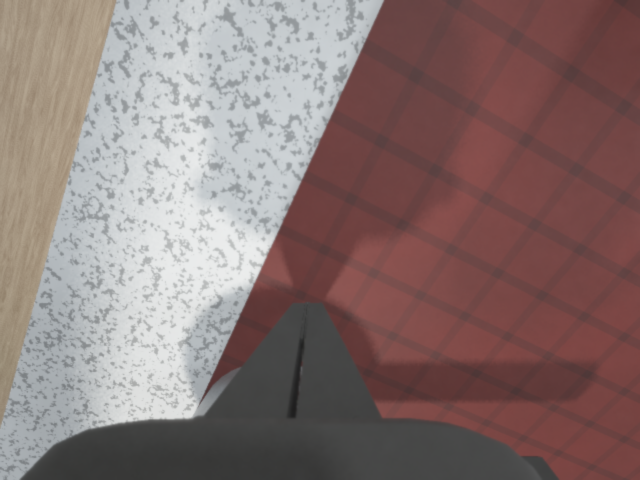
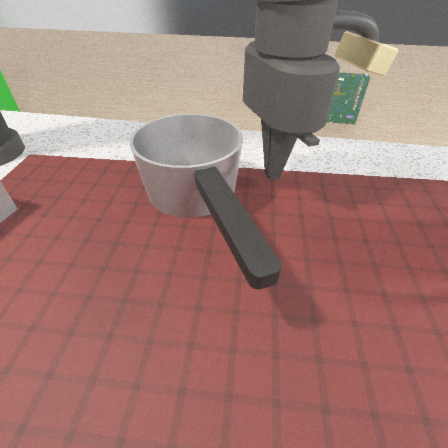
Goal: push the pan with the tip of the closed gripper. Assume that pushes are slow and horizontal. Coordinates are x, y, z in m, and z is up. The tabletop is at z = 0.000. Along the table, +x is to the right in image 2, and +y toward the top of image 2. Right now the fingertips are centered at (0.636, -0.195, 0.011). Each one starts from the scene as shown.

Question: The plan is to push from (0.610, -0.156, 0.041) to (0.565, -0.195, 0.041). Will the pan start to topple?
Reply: No.

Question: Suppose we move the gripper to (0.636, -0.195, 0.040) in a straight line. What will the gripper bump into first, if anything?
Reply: Nothing

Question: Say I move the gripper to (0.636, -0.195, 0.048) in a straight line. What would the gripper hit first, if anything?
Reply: Nothing
